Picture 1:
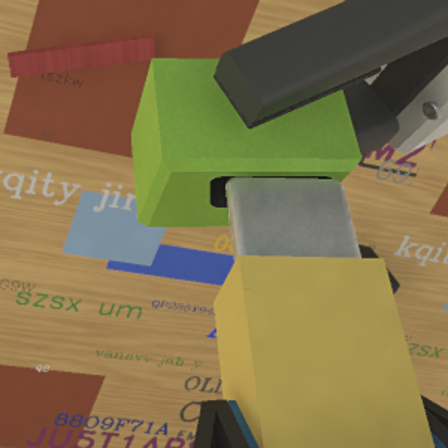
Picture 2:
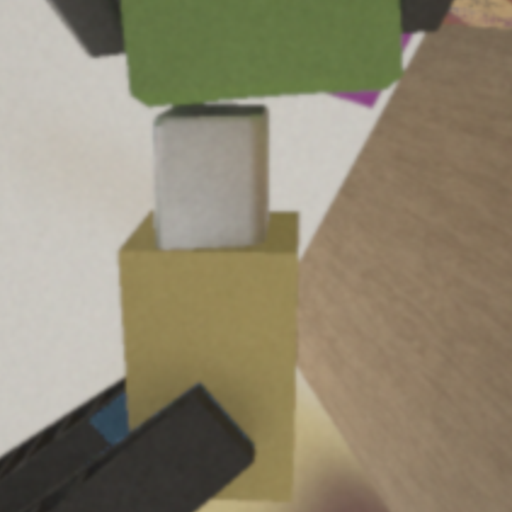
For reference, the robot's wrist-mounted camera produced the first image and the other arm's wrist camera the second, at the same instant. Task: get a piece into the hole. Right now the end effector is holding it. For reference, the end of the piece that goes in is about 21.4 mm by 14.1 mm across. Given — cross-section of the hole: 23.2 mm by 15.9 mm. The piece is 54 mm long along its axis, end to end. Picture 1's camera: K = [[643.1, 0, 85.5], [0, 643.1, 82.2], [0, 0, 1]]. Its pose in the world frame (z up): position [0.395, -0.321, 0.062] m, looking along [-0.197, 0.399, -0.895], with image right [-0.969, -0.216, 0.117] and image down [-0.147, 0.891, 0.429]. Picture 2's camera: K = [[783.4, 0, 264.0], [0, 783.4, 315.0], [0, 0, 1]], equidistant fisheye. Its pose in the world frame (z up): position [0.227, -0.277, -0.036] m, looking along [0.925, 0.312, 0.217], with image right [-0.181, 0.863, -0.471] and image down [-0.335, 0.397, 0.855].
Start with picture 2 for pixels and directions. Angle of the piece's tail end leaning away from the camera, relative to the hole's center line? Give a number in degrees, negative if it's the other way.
+3.2
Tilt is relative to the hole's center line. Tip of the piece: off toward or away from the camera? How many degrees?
Toward, 3.2°
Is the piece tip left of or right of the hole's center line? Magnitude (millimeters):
left, 2 mm
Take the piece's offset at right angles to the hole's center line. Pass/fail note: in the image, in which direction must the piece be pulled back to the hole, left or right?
Right
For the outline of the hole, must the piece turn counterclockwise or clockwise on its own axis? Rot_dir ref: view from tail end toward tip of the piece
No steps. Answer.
clockwise
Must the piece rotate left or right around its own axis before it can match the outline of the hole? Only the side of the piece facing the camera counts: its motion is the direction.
right
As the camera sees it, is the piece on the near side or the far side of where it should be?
the near side
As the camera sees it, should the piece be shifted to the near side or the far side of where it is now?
the far side
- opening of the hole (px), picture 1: (262, 192)
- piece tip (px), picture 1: (276, 195)
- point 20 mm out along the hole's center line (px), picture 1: (282, 298)
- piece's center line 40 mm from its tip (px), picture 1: (318, 432)
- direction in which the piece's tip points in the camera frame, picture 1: [0.02, -0.80, 0.60]
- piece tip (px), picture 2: (215, 109)
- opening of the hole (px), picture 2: (232, 96)
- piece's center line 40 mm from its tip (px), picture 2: (219, 379)
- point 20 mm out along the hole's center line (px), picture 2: (244, 238)
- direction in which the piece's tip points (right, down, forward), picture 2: [0.01, -0.93, -0.36]
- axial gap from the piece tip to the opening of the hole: 1 mm
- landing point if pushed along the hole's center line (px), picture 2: (214, 98)
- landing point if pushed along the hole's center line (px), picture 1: (274, 187)
